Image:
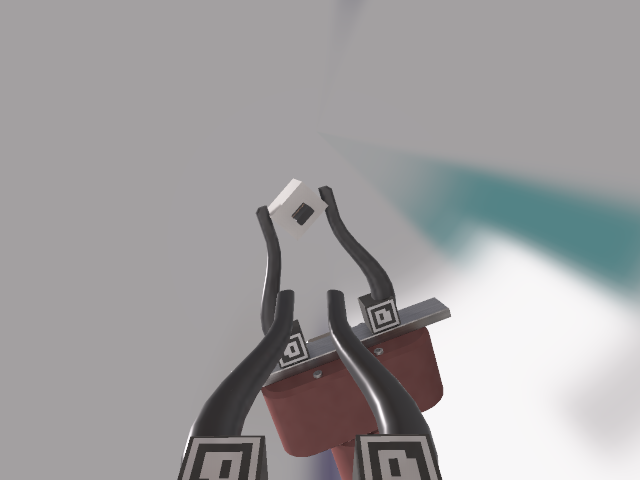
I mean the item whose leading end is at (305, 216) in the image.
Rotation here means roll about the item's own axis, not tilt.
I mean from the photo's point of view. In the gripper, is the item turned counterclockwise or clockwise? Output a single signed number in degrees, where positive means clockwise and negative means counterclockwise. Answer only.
-30.5
